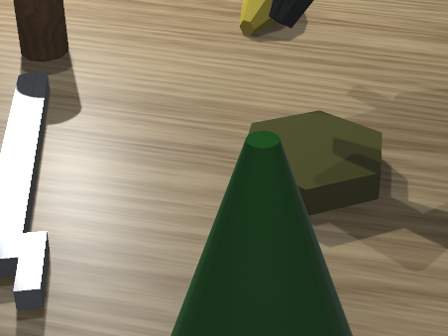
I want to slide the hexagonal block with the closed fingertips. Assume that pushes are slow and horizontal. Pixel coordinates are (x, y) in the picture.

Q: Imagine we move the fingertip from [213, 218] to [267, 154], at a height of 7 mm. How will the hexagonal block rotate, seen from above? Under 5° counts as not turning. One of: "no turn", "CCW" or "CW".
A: CW
